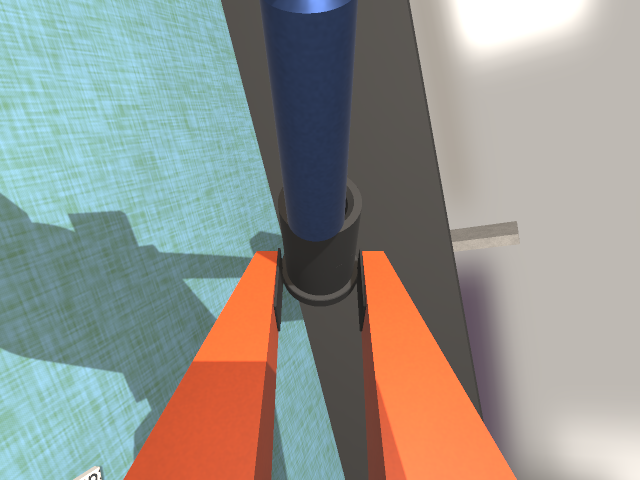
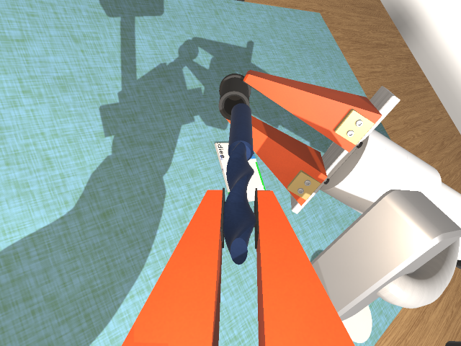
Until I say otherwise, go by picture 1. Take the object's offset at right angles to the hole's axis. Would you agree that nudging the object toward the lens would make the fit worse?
Yes

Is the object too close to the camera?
Yes.

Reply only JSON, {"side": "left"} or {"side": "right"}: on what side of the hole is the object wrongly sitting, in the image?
{"side": "left"}

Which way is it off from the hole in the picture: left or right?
Left
